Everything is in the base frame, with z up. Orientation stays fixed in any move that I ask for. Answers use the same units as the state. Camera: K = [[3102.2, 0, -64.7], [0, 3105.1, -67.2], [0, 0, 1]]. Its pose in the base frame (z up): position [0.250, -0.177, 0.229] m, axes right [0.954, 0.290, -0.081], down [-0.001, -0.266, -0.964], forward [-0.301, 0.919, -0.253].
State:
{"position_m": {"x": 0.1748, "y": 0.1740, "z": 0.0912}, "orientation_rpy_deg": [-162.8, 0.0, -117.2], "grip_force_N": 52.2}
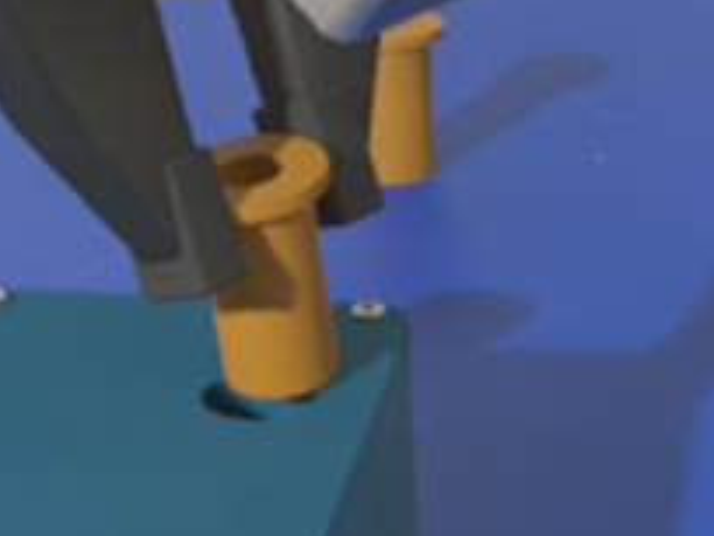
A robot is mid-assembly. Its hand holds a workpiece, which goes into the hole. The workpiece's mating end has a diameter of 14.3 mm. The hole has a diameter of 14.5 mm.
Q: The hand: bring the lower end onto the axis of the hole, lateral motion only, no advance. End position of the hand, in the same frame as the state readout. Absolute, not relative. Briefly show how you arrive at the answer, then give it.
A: Now at {"x": 0.1748, "y": 0.1740, "z": 0.0912}
Move by {"x": -0.0019, "y": -0.0060, "z": 0.0000}
x: 0.1748 - 0.0019 = 0.1729
y: 0.1740 - 0.0060 = 0.1680
z: 0.0912 + 0.0000 = 0.0912
Final answer: {"x": 0.1729, "y": 0.1680, "z": 0.0912}
